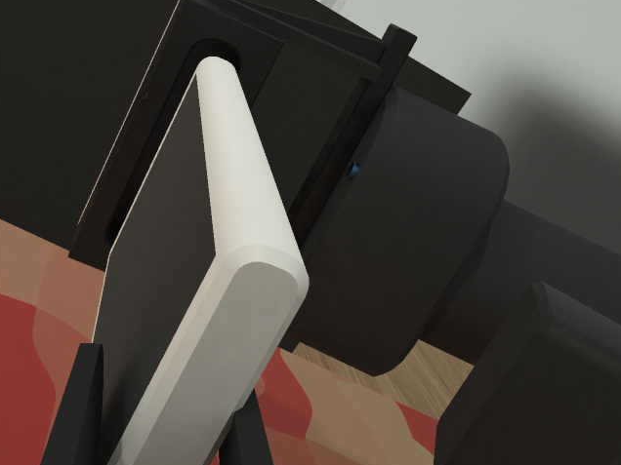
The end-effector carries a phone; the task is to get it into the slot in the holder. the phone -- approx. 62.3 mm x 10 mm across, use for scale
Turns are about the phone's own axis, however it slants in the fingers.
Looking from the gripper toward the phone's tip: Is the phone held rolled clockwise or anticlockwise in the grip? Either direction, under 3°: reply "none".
Clockwise
